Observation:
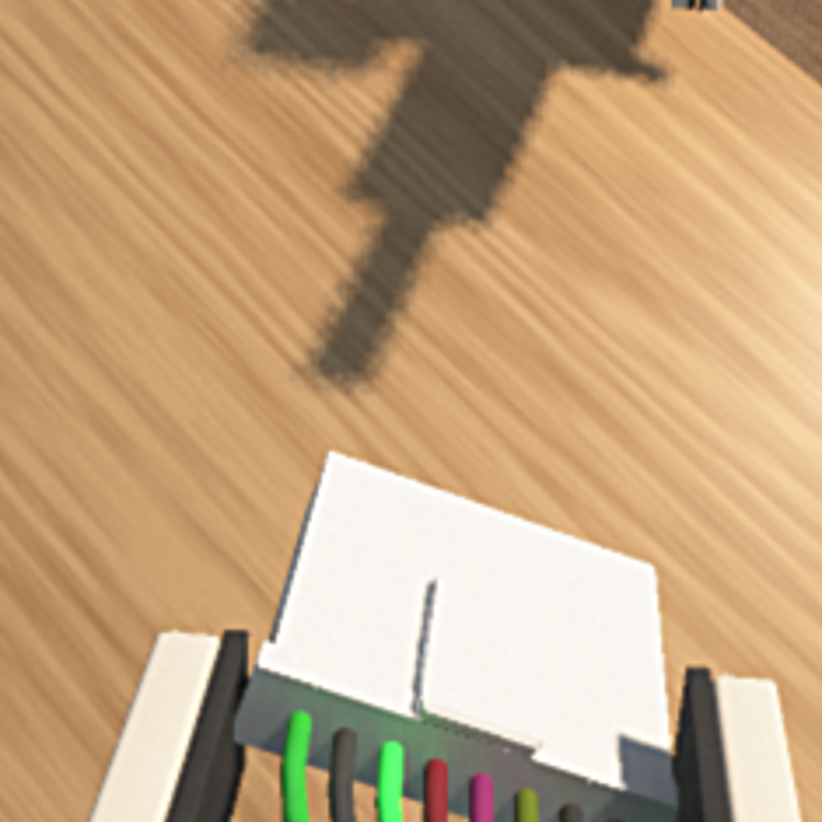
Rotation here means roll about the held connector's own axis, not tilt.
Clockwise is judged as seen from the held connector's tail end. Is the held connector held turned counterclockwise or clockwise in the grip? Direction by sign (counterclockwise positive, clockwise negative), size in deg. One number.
-17

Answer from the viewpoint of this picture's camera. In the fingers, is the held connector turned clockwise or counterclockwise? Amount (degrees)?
clockwise, 17 deg
